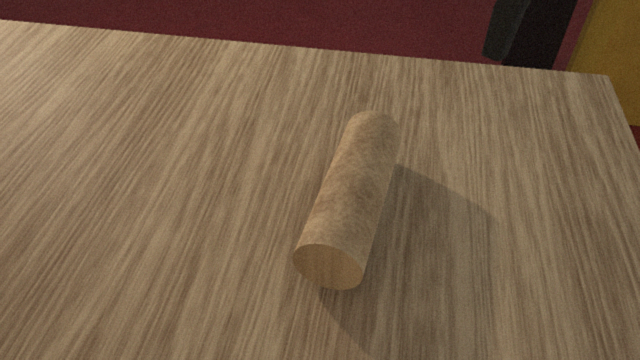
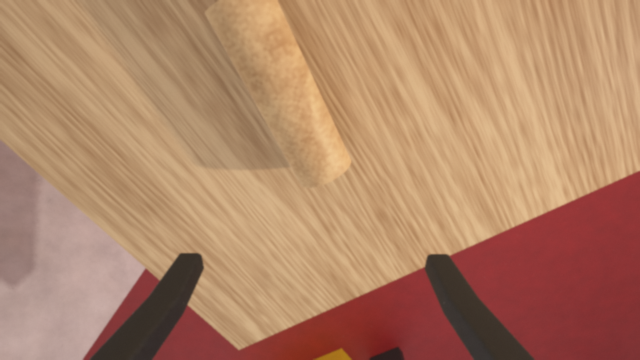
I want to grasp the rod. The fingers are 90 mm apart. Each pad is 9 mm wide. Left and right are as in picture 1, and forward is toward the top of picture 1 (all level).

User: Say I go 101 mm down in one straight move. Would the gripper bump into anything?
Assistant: Yes
